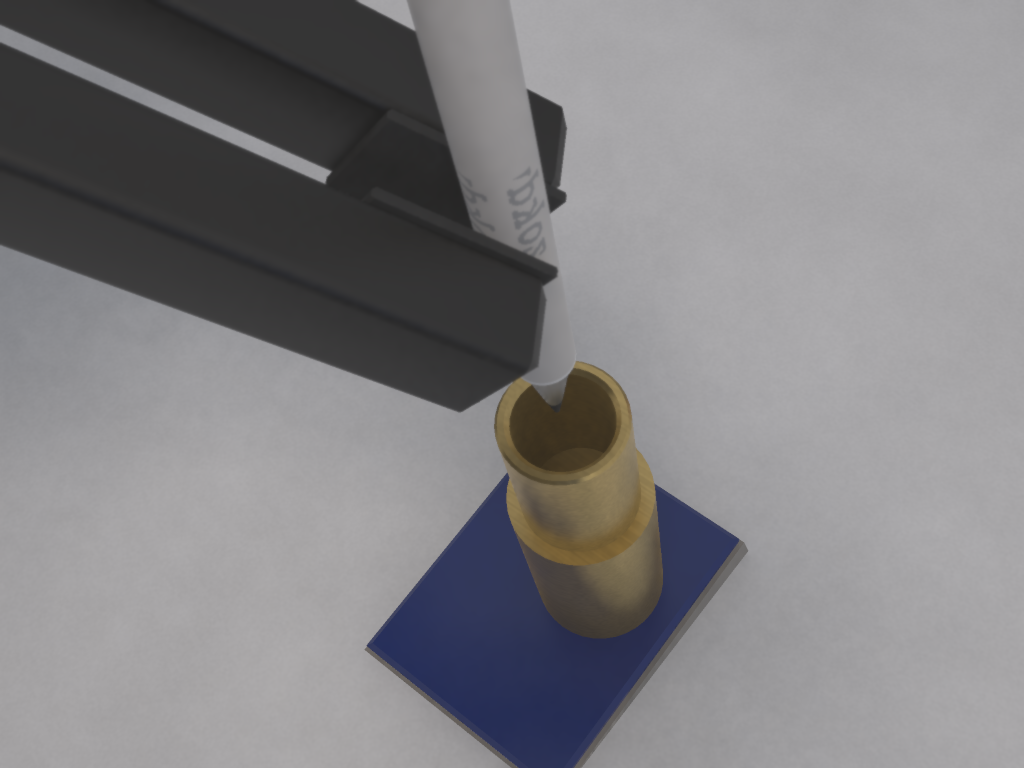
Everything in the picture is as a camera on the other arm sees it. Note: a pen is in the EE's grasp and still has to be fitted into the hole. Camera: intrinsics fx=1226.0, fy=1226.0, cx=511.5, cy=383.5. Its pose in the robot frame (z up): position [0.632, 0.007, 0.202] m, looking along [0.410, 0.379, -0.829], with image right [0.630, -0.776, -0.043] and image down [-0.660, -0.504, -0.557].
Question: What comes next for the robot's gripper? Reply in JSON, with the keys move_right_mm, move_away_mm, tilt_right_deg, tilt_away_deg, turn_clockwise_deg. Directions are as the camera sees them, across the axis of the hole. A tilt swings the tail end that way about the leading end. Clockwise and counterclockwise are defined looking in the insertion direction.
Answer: {"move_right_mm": 0.3, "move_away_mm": -0.1, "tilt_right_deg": 0, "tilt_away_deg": 0, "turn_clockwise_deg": 0}

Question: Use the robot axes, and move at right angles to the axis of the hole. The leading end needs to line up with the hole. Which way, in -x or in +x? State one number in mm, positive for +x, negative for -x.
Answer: 0

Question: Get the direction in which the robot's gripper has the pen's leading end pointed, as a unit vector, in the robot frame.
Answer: [0.15, 0.00, -0.99]

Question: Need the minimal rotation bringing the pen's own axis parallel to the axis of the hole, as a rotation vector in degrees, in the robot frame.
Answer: [0, 0, 0]
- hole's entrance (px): [562, 419]
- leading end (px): [556, 409]
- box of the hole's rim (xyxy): [508, 371, 616, 469]
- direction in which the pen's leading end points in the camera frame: [0.14, 0.45, 0.88]
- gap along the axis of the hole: 3 mm
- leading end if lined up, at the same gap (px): [559, 409]
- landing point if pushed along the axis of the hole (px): [559, 419]
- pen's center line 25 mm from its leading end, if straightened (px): [531, 308]
